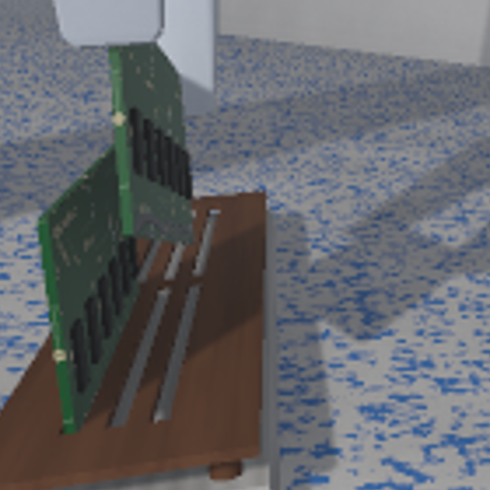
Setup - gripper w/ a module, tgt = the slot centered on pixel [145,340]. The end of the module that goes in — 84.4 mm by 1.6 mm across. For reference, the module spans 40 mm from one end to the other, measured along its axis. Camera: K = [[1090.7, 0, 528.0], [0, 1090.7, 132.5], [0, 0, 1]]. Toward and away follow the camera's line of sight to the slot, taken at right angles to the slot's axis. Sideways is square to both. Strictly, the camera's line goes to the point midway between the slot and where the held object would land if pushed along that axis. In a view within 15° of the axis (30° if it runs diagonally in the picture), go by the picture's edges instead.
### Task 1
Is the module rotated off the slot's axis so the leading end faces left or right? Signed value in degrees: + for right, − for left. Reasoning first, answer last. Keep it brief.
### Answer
Leading end at x=165, y=240
30 mm back along its center line: x=153, y=87
If it were straight, that would be at x=147, y=86
The difference has a component of 6.0 px right
At about 5.5 px/mm, that's 6.0 / 5.5 = 1.1 mm
Its back end leans asin(1.1 / 30) = 2° that way, so its leading end points left
Answer: -2
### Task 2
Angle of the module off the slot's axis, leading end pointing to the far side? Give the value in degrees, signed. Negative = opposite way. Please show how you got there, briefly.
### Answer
If it were straight, the module would be seen about 78° from end-on
It's seen about 92° from end-on
Its back end leans 92 - 78 = 14° to the far side, so its leading end points to the near side
Answer: -14
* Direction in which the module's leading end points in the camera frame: [0.11, 0.99, -0.10]
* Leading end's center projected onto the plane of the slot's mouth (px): x=176, y=336
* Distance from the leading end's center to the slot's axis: 5.9 mm
